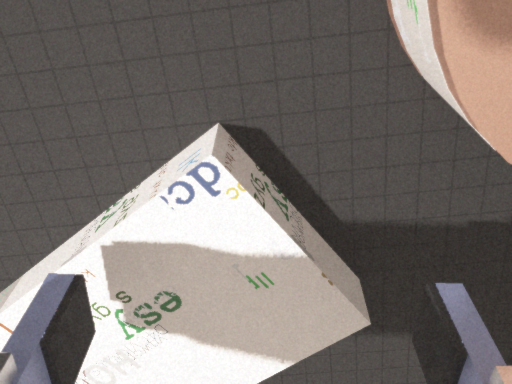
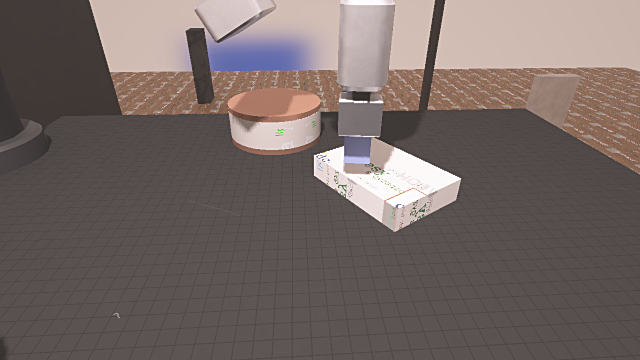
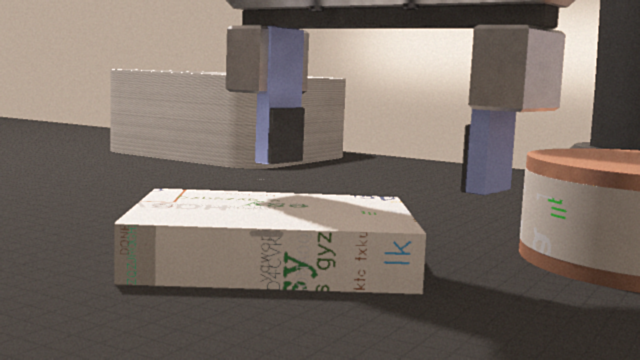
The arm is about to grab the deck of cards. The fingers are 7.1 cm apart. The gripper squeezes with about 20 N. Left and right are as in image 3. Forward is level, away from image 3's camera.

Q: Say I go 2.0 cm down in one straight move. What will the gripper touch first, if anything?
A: The deck of cards
